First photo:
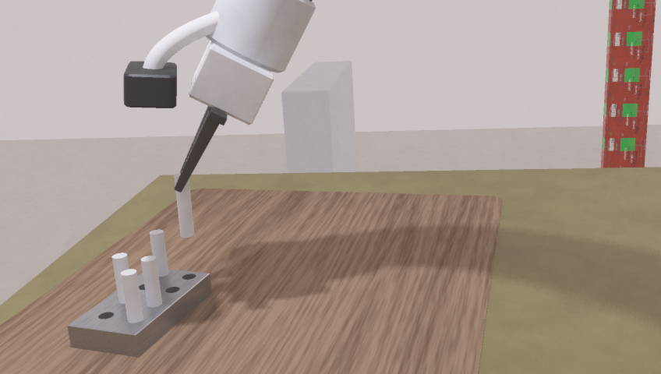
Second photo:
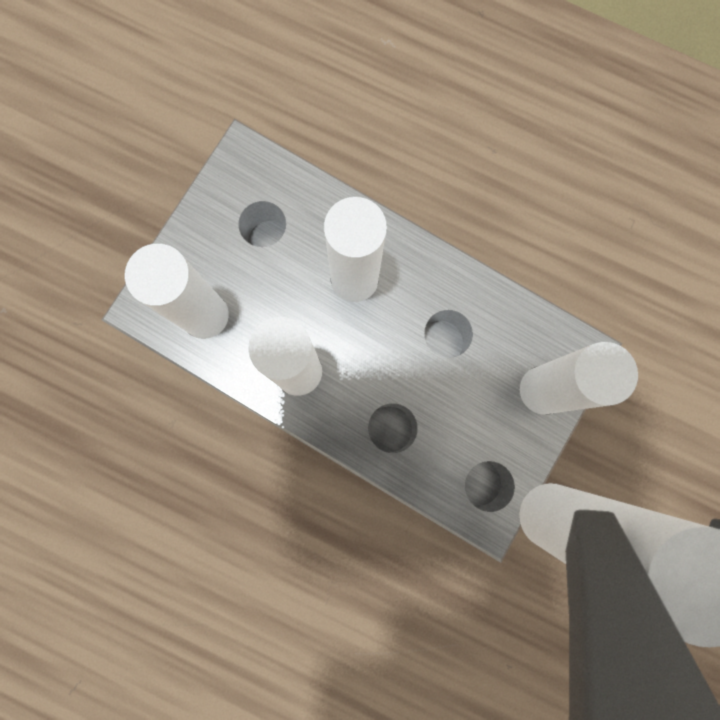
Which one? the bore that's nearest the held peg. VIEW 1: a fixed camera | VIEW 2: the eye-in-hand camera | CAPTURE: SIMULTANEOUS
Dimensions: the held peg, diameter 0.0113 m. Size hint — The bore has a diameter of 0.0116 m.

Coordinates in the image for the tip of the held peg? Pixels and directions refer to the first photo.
(187, 235)

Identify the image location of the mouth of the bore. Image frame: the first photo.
(189, 276)

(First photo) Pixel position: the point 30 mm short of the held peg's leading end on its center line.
(183, 200)

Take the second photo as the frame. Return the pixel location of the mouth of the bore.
(489, 486)

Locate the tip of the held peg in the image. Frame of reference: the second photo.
(551, 516)

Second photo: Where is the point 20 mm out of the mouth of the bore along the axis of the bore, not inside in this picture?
(510, 493)

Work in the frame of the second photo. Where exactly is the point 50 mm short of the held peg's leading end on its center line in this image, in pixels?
(693, 580)

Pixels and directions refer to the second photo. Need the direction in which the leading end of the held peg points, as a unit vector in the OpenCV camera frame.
[0.01, 0.11, 0.99]

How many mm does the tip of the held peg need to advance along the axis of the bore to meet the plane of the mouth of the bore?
36 mm

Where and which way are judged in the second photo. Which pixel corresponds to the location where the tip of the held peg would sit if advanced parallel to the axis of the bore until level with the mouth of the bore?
(504, 498)

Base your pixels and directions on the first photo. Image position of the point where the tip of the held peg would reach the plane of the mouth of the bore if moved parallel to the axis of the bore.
(192, 274)

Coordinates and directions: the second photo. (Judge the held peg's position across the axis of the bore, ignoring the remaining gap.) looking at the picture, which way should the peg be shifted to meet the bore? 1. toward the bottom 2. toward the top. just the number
2

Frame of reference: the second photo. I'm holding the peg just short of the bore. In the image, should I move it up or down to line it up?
up

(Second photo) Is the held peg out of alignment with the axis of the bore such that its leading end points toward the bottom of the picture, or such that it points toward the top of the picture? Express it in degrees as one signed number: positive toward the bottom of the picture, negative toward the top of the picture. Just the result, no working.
-1

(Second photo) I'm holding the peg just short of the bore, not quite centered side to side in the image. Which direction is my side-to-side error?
Rightward.

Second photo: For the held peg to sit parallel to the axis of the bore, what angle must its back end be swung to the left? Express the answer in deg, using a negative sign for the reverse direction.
-1

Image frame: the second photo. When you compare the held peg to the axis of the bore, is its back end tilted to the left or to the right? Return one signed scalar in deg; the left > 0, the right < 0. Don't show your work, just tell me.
1

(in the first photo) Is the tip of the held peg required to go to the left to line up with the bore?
Yes

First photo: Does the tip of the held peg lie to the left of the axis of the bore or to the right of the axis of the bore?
Right
